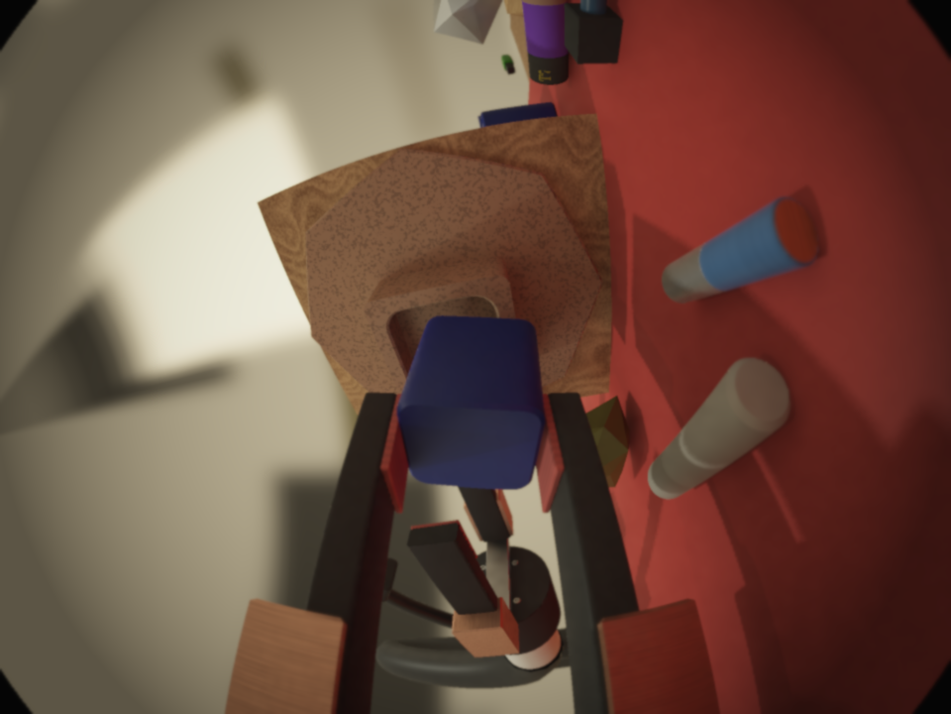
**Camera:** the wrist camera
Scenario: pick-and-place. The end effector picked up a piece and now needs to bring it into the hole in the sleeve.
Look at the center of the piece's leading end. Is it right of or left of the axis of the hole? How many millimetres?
12.4 mm right
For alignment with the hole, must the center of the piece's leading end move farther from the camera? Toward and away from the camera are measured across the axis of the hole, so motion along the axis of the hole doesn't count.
yes
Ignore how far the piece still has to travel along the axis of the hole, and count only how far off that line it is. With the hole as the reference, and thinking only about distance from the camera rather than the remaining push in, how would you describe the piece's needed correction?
Further from the camera
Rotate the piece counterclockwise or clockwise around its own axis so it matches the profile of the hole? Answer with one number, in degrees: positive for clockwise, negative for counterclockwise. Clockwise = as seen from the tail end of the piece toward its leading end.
-12
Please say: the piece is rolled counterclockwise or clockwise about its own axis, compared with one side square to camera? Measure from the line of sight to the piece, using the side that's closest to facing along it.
counterclockwise
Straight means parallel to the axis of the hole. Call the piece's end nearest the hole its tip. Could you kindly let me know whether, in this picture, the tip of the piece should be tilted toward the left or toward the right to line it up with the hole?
The tip should be tilted toward the left.
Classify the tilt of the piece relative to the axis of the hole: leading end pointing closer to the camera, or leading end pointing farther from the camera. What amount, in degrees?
1 deg closer
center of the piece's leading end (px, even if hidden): (480, 360)
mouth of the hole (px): (449, 350)
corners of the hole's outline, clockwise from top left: (382, 315), (492, 294), (509, 382), (415, 396)
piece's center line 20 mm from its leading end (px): (476, 396)
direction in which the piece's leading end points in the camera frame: [0.09, -0.61, 0.79]
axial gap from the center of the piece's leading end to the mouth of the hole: 10.9 mm
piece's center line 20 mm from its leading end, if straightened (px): (480, 396)
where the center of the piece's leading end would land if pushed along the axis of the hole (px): (480, 344)
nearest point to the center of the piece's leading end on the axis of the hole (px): (447, 366)
